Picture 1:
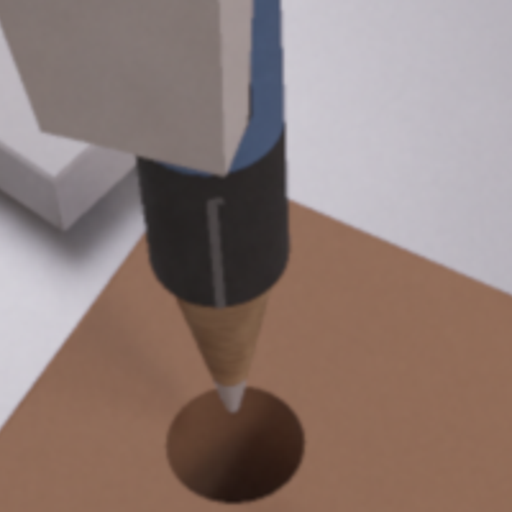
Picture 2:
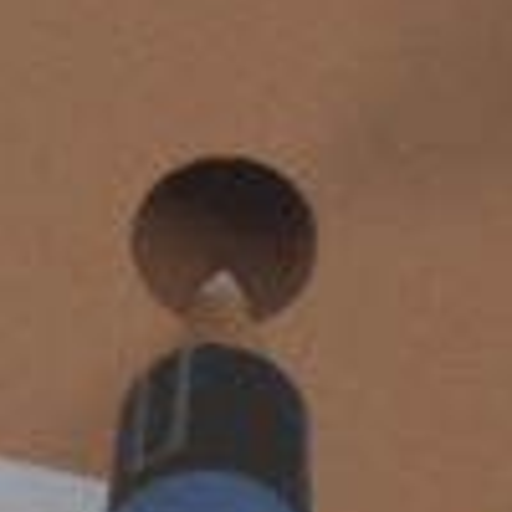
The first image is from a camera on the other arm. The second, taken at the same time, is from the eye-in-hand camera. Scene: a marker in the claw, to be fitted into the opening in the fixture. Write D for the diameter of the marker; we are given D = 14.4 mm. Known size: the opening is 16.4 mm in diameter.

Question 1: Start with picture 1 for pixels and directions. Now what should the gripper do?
It's lined up and straight, so slide it straight in.
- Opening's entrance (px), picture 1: [235, 443]
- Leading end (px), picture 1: [232, 406]
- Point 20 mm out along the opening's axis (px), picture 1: [227, 346]
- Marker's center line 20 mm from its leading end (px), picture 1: [223, 302]
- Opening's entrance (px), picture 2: [225, 242]
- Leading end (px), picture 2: [222, 279]
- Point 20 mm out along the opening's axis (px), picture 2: [219, 337]
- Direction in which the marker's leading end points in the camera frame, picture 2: [-0.04, -0.35, 0.93]
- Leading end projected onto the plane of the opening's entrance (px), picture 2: [225, 242]
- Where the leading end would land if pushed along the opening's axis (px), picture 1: [235, 443]
